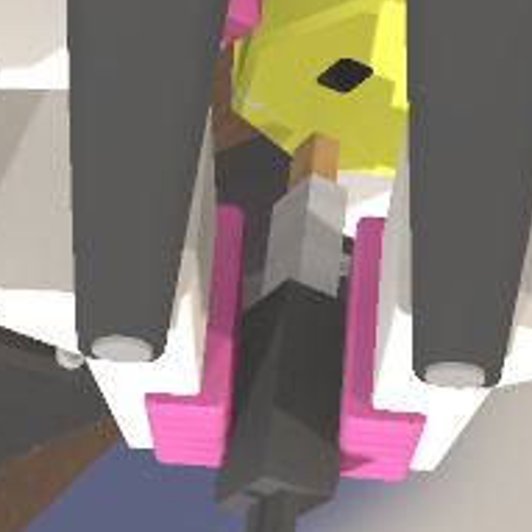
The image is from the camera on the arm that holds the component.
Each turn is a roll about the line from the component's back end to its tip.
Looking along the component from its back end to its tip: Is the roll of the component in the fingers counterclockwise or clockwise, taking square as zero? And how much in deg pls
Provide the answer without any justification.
clockwise, 29 degrees

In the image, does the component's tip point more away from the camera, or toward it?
away

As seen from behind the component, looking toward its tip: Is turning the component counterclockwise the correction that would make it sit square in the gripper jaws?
yes
